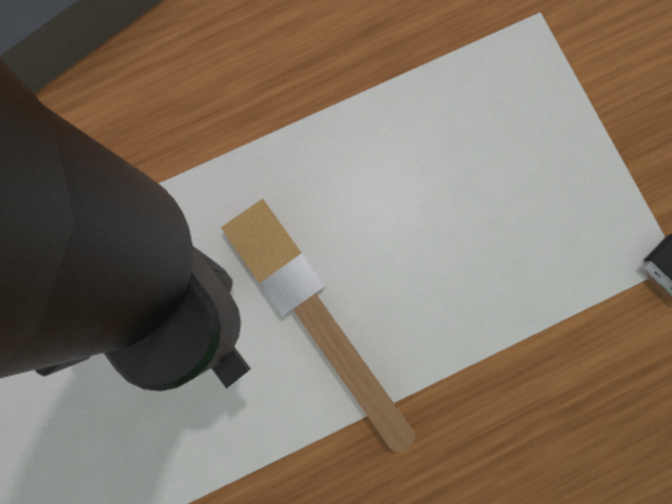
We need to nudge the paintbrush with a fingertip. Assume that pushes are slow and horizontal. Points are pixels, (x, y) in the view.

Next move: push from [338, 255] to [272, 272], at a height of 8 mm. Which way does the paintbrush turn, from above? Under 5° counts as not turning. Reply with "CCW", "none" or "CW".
CCW

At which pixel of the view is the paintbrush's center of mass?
[310, 310]

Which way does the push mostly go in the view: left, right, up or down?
left
